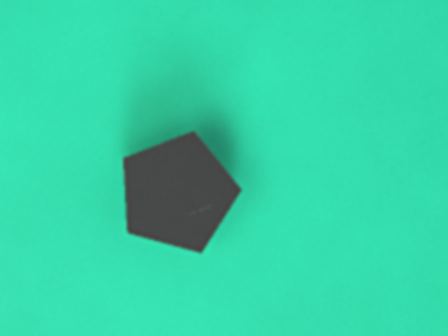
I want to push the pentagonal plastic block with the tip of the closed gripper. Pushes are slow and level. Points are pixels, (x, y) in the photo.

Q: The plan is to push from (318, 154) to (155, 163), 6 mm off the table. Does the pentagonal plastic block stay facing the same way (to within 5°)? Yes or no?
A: No
